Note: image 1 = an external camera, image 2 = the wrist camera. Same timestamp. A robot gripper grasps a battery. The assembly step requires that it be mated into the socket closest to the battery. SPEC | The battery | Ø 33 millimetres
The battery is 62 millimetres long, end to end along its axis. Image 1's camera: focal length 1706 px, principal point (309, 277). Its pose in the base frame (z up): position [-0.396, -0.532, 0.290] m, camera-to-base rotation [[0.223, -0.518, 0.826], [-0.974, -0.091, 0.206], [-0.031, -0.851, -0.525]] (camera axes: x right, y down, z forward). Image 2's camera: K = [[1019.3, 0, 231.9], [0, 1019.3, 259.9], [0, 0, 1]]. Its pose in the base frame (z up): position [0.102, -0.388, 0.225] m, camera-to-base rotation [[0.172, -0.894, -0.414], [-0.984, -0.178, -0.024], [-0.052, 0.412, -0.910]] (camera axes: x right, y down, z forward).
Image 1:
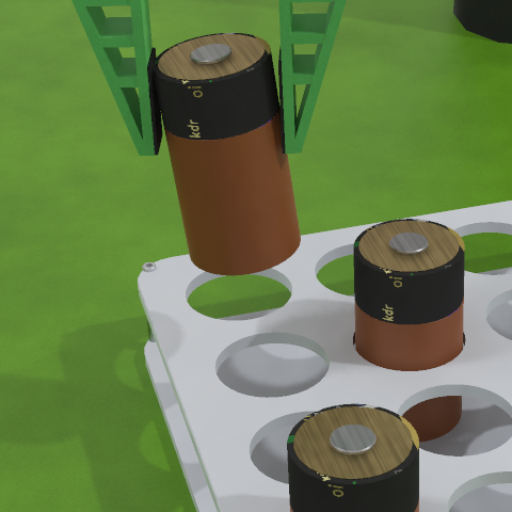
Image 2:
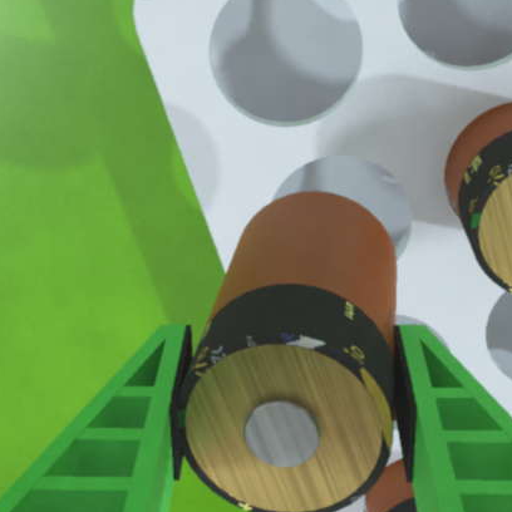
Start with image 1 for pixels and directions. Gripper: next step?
Swing the battery's back end 6 deg right, pivoting on its tip. Move the battery 6 mm right and 7 mm closer to the camera. Then slide it straight in.
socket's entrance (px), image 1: (272, 364)
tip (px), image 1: (245, 247)
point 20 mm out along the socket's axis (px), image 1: (269, 308)
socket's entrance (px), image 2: (339, 224)
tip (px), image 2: (315, 266)
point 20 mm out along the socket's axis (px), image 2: (343, 258)
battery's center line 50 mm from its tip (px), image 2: (289, 393)
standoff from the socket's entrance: 38 mm
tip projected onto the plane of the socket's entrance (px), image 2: (311, 200)
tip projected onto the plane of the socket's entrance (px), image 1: (251, 352)
